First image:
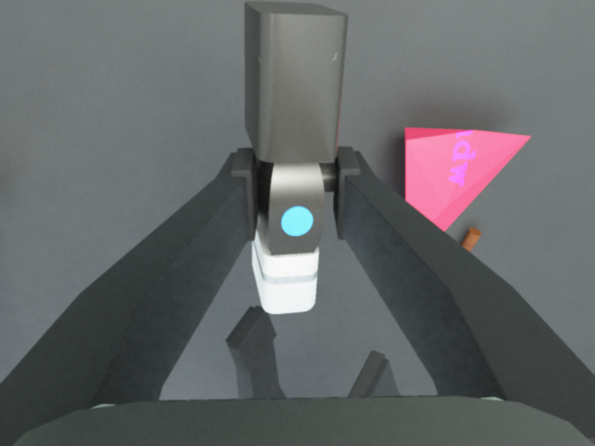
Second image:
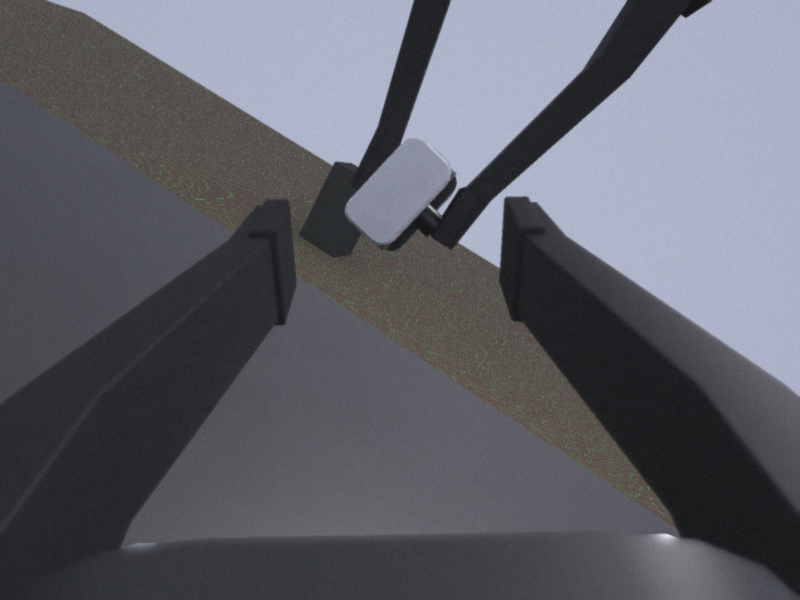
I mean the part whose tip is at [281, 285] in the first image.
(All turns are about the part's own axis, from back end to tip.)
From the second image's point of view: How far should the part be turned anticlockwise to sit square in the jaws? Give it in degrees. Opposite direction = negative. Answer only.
+11

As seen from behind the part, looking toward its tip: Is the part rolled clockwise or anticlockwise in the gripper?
Anticlockwise

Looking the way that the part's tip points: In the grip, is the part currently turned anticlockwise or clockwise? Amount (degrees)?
Anticlockwise, 11°
